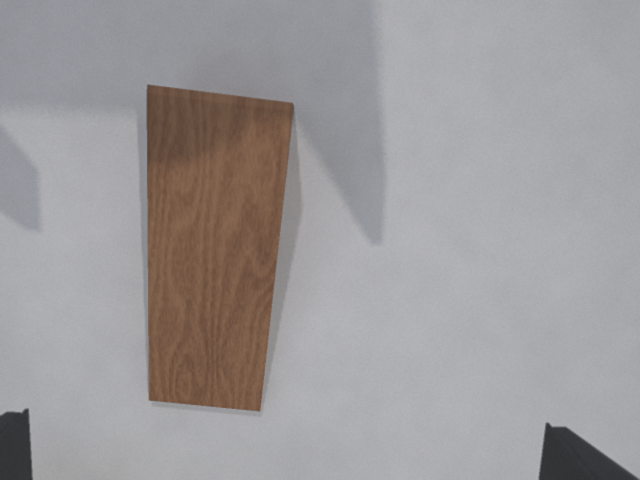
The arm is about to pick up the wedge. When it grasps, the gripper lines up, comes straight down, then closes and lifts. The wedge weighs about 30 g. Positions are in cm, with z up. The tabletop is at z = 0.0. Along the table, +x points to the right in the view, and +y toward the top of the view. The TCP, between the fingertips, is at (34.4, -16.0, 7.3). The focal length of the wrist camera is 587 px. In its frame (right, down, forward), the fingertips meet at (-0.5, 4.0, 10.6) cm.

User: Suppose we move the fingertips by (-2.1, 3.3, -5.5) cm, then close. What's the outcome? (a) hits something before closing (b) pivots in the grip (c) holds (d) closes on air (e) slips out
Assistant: c
